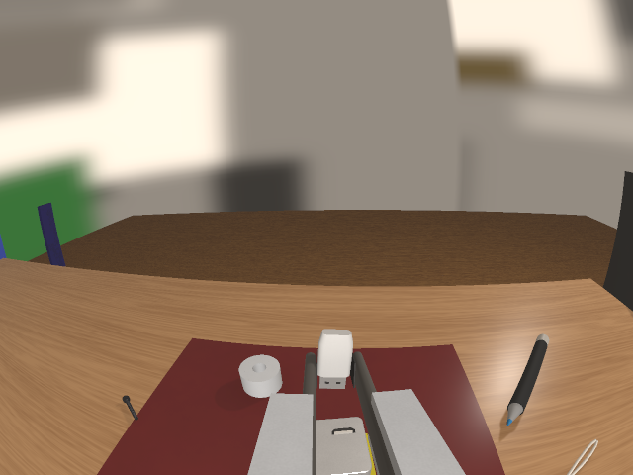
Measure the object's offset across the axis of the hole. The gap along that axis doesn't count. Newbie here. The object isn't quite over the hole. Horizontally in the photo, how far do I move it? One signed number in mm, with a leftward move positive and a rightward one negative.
-6.8 mm

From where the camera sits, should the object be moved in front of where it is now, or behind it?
in front

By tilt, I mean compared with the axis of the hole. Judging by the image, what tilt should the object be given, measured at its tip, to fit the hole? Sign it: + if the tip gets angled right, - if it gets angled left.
5°

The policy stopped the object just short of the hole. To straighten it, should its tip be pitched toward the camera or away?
Its tip should be pitched away from the camera.

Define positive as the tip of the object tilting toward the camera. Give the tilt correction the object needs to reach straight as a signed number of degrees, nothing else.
-11

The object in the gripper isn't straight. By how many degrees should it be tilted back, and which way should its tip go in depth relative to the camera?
11°, tip away from the camera
